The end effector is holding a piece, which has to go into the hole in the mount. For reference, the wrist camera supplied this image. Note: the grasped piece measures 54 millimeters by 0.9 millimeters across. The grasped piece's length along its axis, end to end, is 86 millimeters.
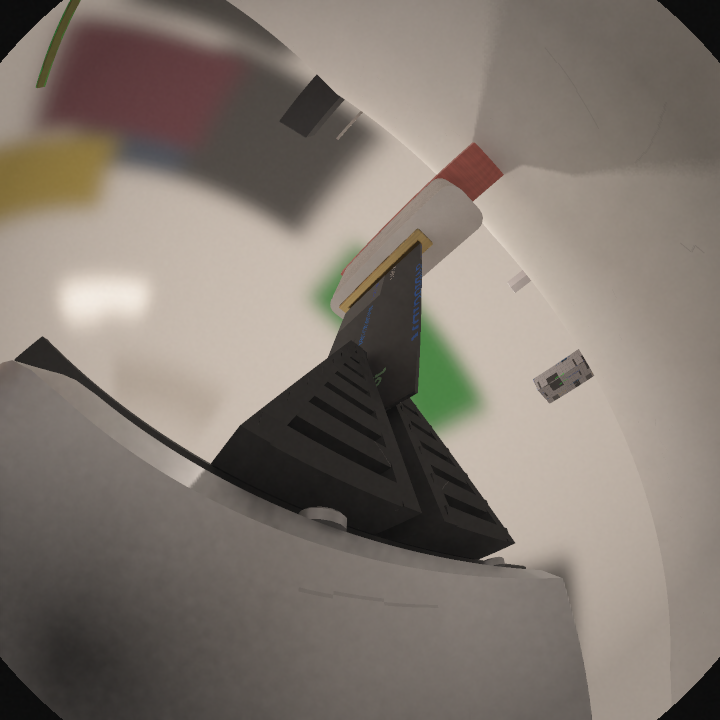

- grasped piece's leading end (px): x=380, y=280
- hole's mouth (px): x=382, y=277
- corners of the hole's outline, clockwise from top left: x=348, y=307, x=418, y=240, x=421, y=243, x=351, y=310
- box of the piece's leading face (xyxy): [347, 244, 419, 312]
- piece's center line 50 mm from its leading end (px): x=362, y=346
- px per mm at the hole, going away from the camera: 1.7
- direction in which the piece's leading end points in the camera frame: [0.18, -0.67, 0.72]
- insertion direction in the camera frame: [0.14, -0.64, 0.75]
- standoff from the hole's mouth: 16 mm
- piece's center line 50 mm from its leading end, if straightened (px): x=368, y=343
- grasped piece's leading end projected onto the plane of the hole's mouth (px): x=382, y=268

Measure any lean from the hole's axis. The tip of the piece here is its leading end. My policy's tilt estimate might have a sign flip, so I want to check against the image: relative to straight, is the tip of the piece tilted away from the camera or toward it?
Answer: The tip is tilted toward the camera.

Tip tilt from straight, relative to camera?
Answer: 2° toward the camera.

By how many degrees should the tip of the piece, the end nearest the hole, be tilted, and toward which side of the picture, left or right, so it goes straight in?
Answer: 2° to the left

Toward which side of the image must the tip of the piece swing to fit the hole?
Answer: Left

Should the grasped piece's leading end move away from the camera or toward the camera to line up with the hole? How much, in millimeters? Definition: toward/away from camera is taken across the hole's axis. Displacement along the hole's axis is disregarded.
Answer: away, 5 mm

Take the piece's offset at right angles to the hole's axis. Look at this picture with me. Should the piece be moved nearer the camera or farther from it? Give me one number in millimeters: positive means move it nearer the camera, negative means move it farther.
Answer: -5 mm
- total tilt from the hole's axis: 3°
